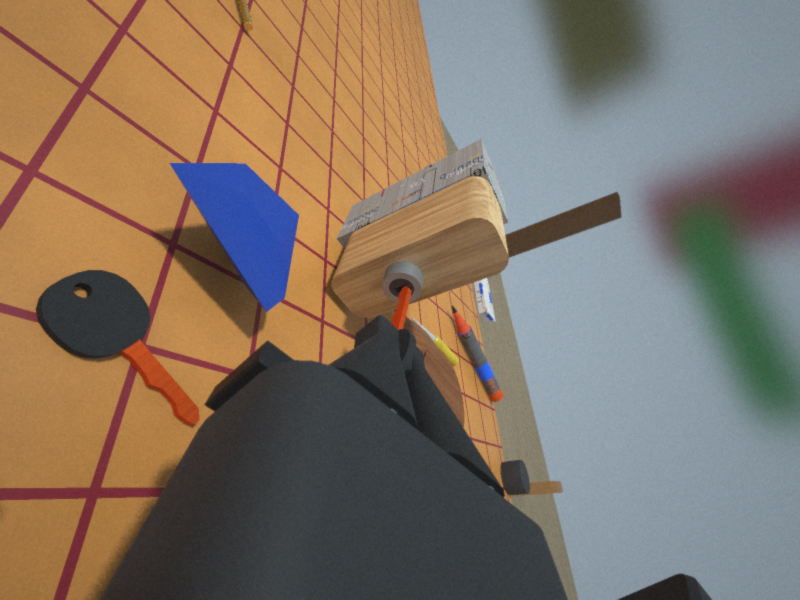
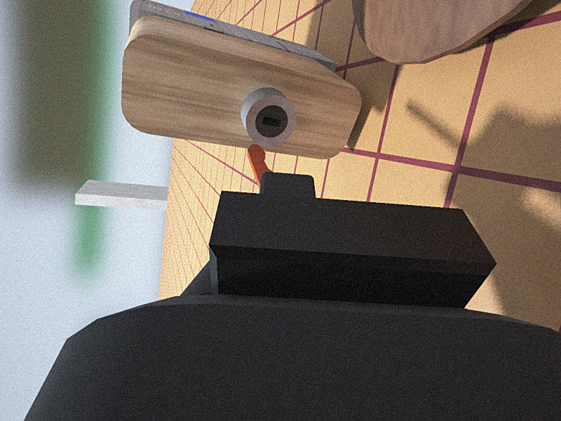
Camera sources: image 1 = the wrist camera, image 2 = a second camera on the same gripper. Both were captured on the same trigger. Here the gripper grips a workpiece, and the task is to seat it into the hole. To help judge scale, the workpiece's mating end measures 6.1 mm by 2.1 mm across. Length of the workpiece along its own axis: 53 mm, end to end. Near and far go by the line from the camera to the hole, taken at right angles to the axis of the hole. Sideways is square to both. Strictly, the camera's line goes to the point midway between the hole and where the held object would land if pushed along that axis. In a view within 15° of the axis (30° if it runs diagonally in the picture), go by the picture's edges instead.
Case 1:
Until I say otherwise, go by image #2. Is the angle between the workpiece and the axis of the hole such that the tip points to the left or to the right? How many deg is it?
3 deg right
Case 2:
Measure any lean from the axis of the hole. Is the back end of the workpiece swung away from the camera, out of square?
Yes
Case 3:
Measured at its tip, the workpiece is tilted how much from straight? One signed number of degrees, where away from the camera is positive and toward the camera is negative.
-3°
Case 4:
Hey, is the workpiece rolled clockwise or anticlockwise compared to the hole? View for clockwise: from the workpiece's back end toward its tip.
anticlockwise
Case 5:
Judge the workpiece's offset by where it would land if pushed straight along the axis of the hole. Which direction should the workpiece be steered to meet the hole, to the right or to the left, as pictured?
It should be steered to the right.
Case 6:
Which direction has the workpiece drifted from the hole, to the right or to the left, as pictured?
It has drifted to the left.
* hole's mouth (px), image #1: (401, 288)
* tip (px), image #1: (405, 288)
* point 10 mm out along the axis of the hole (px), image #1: (398, 302)
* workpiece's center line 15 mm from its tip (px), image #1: (400, 310)
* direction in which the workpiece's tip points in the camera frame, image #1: [0.17, -0.62, 0.77]
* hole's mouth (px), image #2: (271, 121)
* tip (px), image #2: (254, 147)
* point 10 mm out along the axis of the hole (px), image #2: (279, 133)
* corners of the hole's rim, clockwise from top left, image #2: (263, 116), (281, 119), (279, 127), (261, 123)
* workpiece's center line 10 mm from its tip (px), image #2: (260, 163)
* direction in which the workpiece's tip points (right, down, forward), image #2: [-0.26, -0.64, 0.73]
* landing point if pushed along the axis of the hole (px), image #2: (248, 134)
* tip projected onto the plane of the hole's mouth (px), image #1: (408, 273)
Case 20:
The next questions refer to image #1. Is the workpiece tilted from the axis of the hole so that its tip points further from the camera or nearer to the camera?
further
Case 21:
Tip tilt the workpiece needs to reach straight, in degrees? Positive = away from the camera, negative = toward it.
-3°
